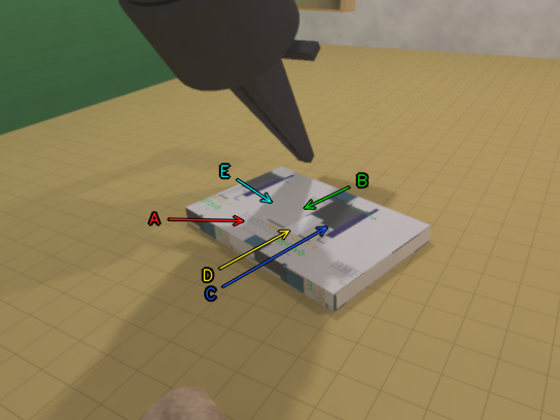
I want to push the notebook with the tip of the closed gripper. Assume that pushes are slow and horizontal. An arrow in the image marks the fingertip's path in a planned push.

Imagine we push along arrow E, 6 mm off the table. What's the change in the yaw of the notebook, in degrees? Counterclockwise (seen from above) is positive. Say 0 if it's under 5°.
0
